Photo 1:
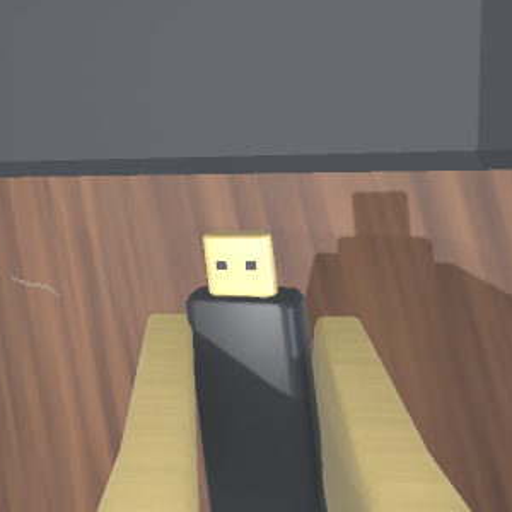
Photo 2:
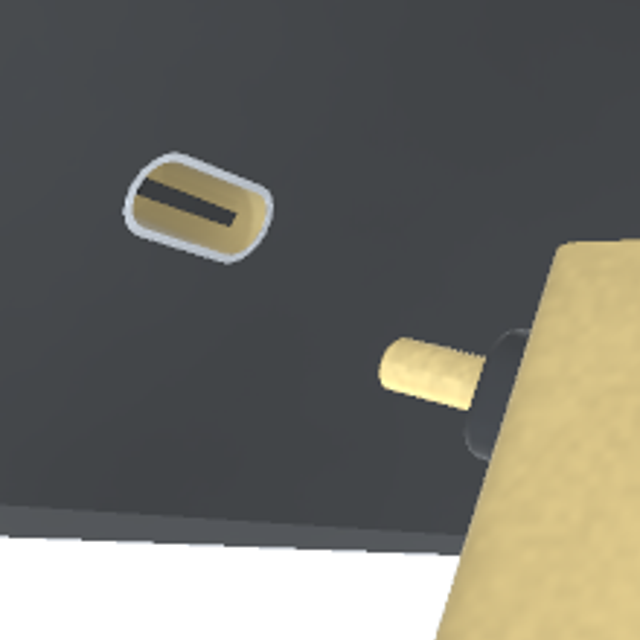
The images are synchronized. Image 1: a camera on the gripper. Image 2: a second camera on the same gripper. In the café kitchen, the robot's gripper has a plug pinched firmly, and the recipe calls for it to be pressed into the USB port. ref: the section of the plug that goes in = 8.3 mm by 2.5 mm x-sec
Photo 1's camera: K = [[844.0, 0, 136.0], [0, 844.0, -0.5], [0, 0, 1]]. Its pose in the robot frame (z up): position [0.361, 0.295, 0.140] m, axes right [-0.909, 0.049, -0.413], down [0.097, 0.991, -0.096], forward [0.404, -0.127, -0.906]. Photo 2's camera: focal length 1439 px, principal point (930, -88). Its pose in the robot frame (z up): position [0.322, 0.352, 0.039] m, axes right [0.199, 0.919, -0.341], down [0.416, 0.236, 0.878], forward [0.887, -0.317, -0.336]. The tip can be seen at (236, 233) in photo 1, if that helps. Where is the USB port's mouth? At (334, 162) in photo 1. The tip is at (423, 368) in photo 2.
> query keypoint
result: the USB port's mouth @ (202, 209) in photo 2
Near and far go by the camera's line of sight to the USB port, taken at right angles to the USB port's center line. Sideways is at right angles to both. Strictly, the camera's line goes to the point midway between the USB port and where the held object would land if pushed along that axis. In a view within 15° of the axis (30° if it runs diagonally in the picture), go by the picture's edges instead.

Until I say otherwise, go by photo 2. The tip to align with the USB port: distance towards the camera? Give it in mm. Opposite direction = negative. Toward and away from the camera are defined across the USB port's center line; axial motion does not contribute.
11.5
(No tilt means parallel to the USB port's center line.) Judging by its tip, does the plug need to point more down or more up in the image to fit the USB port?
up
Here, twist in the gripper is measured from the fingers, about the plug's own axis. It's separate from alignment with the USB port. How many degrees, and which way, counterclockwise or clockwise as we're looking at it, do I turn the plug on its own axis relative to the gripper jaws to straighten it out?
23 degrees clockwise
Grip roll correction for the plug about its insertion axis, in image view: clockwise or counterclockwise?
clockwise
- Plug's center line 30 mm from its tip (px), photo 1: (266, 492)
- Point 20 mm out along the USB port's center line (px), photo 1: (348, 340)
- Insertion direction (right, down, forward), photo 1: [-0.05, -0.99, 0.13]
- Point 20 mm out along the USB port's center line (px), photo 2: (553, 349)
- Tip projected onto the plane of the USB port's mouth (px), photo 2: (306, 319)
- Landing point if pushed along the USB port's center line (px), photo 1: (232, 166)
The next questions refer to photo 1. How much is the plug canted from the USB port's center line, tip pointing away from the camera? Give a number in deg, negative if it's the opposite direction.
-6
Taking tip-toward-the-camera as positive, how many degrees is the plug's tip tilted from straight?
6 degrees
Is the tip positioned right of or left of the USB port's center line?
Left
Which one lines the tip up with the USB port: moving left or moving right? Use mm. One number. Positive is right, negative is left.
11.9
